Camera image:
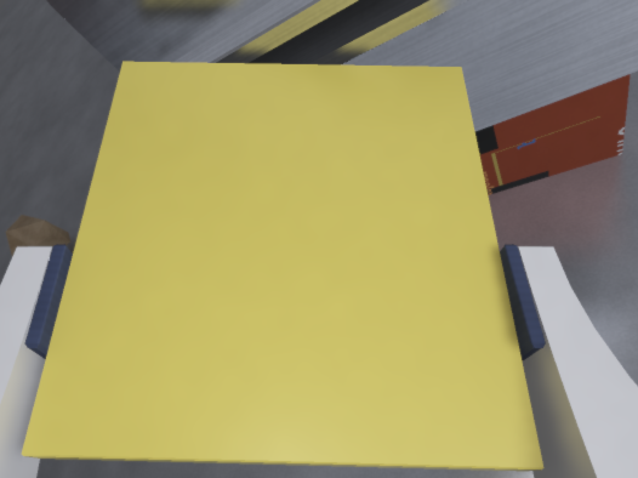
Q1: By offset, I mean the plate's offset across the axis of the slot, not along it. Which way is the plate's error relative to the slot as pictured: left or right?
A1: Left

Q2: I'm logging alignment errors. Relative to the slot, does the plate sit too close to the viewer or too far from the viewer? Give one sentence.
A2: It sits too far from the viewer.

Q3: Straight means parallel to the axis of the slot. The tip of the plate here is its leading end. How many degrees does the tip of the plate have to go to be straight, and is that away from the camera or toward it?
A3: 2°, away from the camera

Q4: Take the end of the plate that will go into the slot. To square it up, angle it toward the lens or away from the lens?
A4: Away from the lens

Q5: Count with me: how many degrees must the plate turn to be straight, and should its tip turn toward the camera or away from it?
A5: 2 degrees, away from the camera.

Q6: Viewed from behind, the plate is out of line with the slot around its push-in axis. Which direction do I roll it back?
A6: Counterclockwise

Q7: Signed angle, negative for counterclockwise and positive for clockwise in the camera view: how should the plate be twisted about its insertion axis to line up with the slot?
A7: -31°

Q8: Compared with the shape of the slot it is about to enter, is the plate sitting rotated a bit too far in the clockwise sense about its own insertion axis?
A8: Yes
